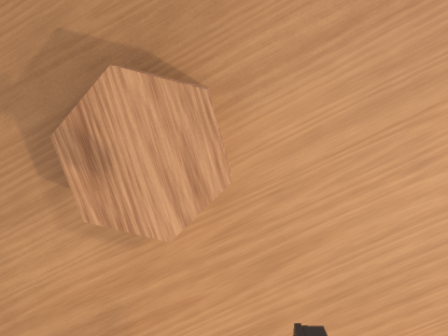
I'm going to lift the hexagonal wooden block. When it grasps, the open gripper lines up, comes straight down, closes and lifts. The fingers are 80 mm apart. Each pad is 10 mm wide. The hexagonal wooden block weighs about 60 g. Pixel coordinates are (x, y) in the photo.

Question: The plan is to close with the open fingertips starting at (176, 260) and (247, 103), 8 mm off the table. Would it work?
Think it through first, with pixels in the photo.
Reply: Way in: clear.
The fingers overlap it by 21 mm from their tips.
They meet a corner or a slope.
That's too steep for friction to hold.
Answer: No.
